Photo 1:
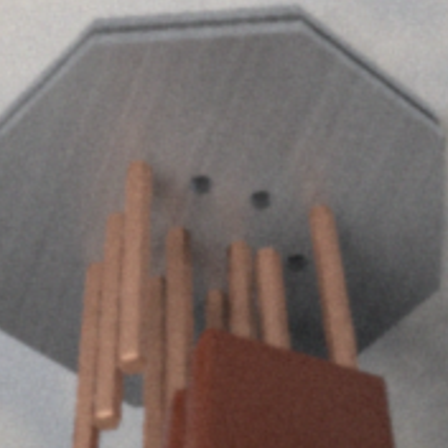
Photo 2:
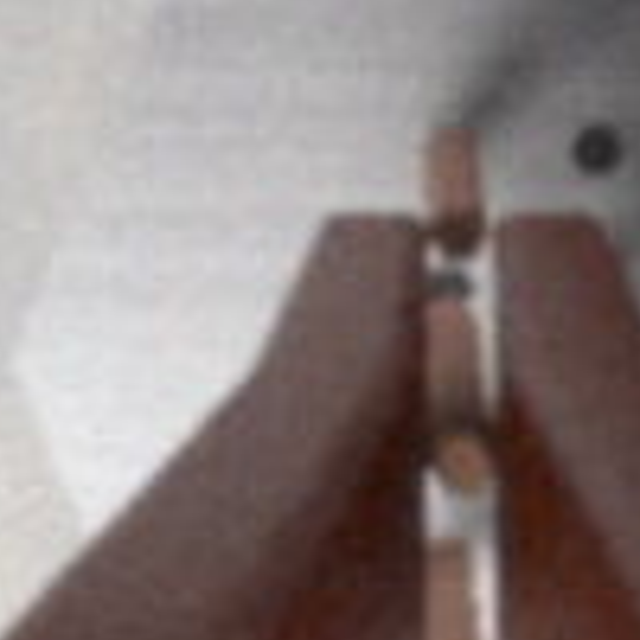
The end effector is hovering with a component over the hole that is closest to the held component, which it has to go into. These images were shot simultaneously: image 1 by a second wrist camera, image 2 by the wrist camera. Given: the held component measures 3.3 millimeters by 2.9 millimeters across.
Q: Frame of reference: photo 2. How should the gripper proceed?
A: It's lined up and straight, so slide it straight in.

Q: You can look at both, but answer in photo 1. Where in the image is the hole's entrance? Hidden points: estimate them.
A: [261, 200]

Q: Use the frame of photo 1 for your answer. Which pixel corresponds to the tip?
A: [266, 256]

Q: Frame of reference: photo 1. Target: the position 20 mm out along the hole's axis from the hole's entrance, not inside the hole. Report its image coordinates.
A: [272, 311]

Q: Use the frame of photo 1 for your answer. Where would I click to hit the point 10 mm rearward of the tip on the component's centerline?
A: [272, 315]

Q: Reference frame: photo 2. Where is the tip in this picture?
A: [450, 322]

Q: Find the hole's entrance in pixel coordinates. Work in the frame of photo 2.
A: [448, 289]

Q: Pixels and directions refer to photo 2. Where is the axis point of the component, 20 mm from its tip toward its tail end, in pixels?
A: [456, 393]

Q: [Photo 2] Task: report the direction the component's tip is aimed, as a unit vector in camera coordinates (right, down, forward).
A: [-0.02, -0.17, 0.98]

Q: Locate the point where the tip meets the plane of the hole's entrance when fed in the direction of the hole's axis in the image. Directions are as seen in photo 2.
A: [447, 290]

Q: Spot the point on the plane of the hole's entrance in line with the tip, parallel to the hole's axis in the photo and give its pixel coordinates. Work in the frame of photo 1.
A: [261, 199]

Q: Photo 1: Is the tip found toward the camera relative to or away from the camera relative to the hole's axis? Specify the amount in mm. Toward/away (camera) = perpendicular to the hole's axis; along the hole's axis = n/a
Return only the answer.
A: 0.1 mm toward
